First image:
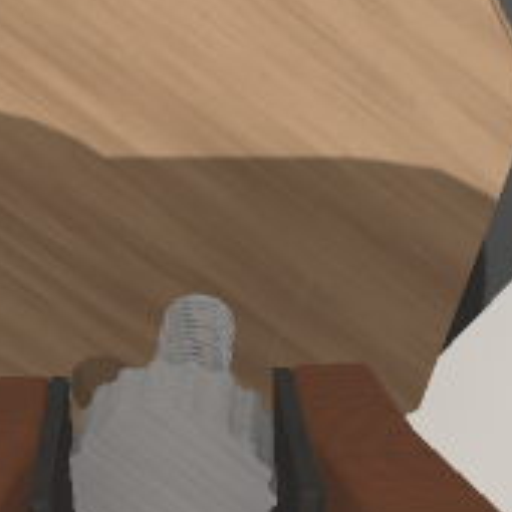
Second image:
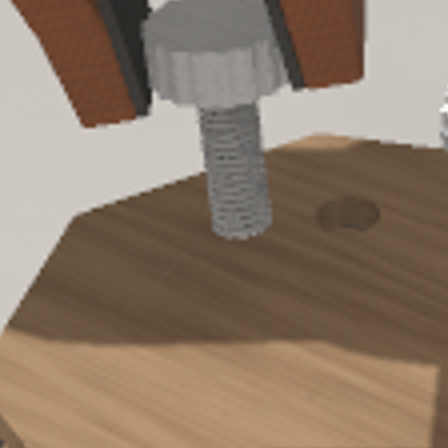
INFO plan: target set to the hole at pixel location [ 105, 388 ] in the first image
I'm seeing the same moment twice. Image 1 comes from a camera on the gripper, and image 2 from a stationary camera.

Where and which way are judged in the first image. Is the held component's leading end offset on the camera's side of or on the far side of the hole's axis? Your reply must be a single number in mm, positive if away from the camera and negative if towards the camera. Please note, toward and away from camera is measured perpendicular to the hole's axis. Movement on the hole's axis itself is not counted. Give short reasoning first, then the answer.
The first image: tip at (199, 324), hole at (105, 388)
The second image: tip at (242, 224), hole at (347, 215)
Let g be the gap along the axis, d the offset away from the first image's camera, and s the offset to the right in the first image
s ≈ 9.1 mm
In the first image it looks -13.0 mm out along the axis: 0.51 g + 0.86 d - 0.04 s = -13.0
In the second image it looks -0.4 mm out along the axis: 0.82 g + 0.51 d + 0.26 s = -0.4
Solving: g = 9.1 mm, d = -20.1 mm
Answer: -20.1
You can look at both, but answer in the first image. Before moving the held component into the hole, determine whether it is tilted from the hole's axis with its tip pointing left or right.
left
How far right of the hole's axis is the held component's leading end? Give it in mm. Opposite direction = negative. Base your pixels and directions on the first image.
9.1
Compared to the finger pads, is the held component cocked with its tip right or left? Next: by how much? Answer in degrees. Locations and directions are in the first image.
8° right
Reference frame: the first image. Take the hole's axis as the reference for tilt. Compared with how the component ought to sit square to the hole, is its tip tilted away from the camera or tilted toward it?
Toward it
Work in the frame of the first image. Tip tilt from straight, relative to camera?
5° toward the camera.
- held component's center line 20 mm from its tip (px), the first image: (184, 408)
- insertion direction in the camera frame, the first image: [0.17, -0.53, 0.83]
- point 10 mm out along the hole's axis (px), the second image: (344, 165)
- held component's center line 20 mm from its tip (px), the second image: (228, 116)
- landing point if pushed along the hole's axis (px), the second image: (246, 270)
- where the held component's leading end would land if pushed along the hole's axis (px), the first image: (208, 296)
